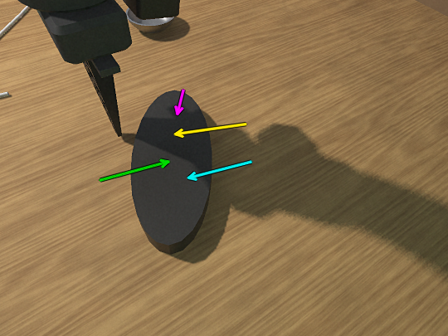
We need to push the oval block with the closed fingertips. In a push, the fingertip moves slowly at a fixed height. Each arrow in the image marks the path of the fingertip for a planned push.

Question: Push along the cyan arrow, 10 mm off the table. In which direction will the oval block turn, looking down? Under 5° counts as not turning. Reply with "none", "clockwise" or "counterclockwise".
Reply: clockwise
